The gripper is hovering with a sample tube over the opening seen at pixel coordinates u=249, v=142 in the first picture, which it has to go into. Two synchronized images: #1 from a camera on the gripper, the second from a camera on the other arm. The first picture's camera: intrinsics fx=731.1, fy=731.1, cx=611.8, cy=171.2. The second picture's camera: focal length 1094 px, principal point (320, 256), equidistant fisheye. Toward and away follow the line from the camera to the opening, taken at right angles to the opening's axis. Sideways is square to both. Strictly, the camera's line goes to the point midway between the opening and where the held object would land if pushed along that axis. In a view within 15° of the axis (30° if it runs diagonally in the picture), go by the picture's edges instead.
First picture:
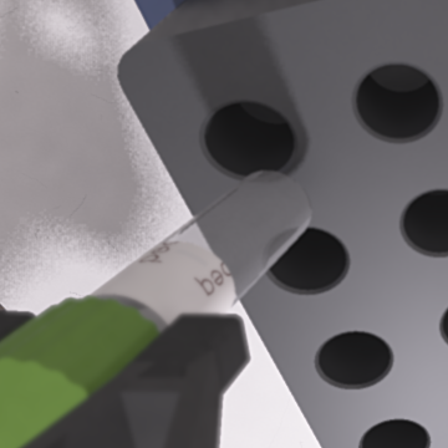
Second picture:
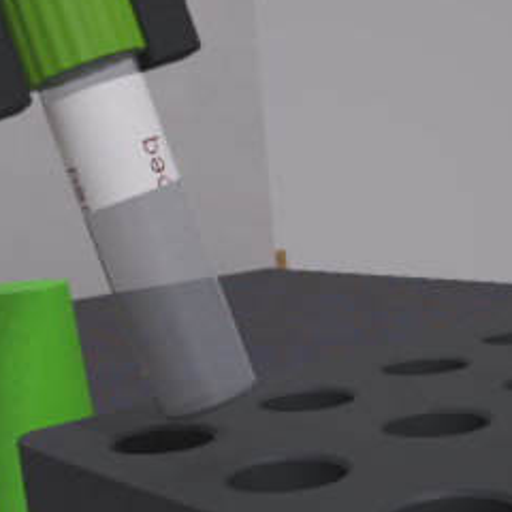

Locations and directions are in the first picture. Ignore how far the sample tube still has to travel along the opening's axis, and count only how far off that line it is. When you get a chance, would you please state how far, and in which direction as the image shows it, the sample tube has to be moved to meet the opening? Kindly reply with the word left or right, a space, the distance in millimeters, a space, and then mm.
left 9 mm
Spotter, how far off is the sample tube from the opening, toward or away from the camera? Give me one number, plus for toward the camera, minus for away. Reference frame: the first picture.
-8 mm
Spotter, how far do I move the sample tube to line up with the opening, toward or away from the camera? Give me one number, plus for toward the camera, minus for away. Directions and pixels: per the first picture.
+8 mm
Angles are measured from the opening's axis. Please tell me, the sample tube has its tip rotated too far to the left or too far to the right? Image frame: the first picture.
Too far to the right.
